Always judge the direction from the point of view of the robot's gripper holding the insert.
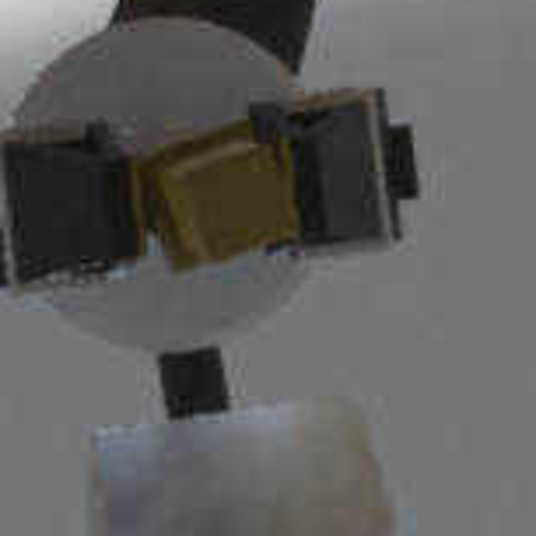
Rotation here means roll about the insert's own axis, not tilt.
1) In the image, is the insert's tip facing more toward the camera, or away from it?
Toward

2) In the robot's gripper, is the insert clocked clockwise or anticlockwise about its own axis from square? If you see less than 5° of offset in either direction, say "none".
Clockwise
